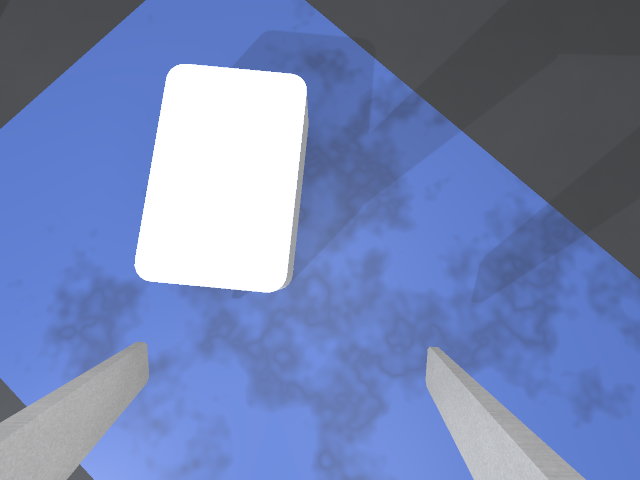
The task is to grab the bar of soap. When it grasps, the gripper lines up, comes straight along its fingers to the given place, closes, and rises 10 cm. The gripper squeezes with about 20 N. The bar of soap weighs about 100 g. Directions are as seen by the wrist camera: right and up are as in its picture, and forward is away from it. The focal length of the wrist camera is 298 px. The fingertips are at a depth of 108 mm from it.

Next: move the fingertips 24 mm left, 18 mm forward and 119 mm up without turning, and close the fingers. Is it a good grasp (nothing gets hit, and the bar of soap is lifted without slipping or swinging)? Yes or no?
No

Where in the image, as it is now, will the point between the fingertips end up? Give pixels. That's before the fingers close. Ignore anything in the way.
(236, 64)

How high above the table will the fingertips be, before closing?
20 mm
